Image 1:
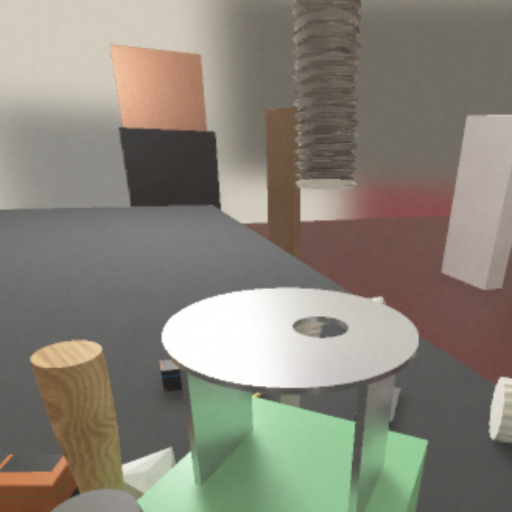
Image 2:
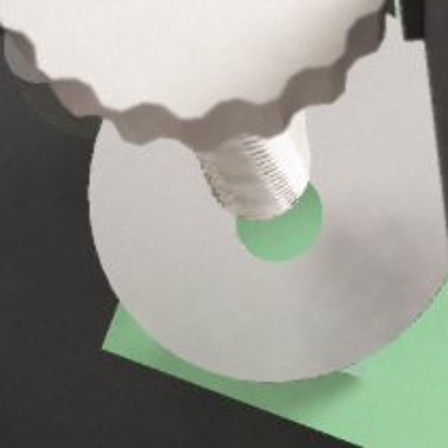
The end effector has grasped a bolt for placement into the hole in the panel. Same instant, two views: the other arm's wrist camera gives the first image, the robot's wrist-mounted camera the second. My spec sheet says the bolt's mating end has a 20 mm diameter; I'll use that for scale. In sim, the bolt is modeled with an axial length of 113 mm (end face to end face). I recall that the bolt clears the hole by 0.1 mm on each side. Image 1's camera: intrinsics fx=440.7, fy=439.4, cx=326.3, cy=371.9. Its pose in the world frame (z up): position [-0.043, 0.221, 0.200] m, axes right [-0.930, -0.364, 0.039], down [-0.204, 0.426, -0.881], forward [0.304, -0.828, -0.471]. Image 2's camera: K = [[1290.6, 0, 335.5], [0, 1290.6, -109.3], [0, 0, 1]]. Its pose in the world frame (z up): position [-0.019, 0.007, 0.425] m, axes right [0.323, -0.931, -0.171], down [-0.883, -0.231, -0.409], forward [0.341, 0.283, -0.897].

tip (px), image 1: (326, 187)
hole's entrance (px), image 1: (320, 326)
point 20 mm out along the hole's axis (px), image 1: (322, 271)
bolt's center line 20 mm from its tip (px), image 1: (326, 117)
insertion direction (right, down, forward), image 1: [-0.04, 0.88, 0.47]
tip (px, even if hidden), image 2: (258, 170)
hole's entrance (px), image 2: (278, 215)
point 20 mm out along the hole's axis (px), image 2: (257, 197)
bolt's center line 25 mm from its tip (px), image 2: (249, 132)
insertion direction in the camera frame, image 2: [0.17, 0.41, 0.90]
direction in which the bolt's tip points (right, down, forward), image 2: [0.01, 0.45, 0.89]
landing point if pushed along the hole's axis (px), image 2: (305, 214)
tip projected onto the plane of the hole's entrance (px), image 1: (321, 320)

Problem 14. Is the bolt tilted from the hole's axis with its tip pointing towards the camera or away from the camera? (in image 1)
towards

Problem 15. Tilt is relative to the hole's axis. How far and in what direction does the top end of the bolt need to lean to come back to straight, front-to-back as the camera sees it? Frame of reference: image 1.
9.2° toward the camera

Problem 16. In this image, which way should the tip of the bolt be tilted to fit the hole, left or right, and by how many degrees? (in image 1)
Left, 1.9 degrees

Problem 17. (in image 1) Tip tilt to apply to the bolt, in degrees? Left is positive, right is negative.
+1.9°

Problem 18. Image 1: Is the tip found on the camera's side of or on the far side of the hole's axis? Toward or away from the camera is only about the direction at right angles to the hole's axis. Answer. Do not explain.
far side

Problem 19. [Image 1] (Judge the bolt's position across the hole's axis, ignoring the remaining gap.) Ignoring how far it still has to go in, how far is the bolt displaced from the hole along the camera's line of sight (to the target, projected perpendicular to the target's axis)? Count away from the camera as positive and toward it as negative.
+6.1 mm

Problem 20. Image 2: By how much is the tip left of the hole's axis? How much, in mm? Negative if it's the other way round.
-6.1
